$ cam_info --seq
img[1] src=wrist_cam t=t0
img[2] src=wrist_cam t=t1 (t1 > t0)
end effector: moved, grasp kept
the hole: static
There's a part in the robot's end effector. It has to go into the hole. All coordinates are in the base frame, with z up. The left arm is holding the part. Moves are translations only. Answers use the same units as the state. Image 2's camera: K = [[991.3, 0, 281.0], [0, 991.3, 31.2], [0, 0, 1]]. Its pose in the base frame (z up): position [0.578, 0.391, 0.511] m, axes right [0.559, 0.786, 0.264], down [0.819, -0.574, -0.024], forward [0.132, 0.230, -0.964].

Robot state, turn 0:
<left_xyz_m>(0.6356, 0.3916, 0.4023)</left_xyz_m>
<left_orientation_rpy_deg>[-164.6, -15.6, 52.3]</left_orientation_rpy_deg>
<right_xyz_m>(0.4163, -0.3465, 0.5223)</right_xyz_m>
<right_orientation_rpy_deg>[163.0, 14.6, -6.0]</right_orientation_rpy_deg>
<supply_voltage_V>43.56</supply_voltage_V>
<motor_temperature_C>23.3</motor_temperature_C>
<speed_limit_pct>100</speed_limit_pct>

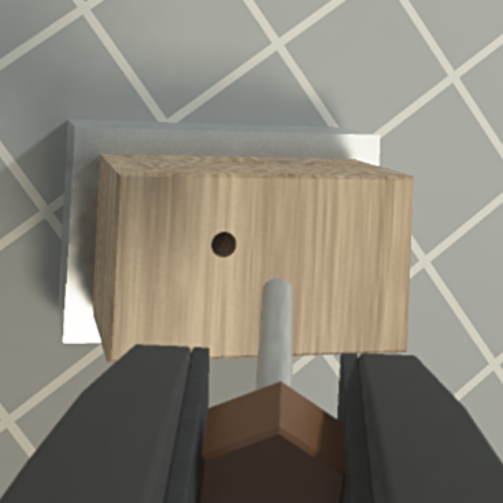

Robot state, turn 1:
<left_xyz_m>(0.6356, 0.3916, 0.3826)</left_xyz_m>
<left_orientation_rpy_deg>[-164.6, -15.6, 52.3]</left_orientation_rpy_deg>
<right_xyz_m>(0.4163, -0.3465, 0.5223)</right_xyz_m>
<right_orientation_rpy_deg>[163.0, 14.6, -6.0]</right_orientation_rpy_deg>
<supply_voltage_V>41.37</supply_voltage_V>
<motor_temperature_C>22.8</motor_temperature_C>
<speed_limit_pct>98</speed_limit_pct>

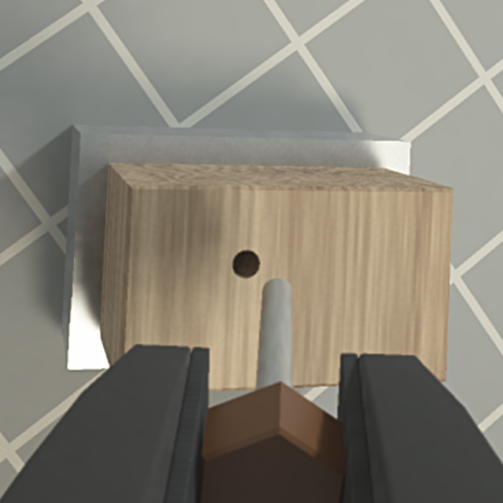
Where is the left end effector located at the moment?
(0.6356, 0.3916, 0.3826)
